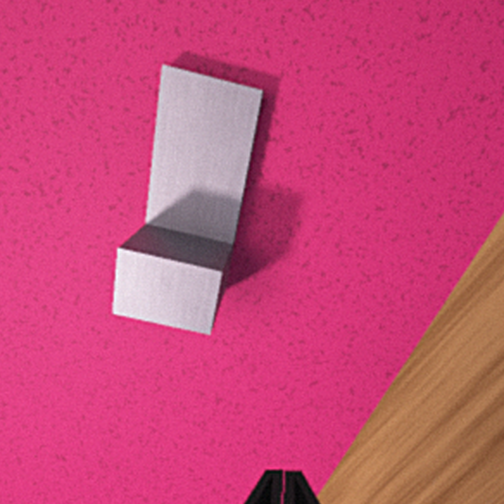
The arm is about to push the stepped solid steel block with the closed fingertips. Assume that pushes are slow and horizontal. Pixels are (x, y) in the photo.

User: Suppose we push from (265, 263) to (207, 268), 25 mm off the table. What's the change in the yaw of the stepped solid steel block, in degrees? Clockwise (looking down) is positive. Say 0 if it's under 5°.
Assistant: 21

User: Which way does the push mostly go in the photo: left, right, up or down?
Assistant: left
